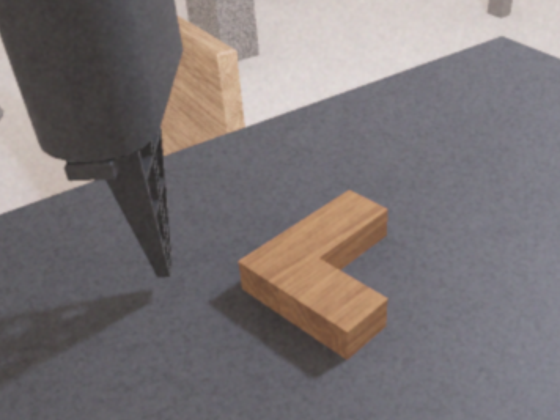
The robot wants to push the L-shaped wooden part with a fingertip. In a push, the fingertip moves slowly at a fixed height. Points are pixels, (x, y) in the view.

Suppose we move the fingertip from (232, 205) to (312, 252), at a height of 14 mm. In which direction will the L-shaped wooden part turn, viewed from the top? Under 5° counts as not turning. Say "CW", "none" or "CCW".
none
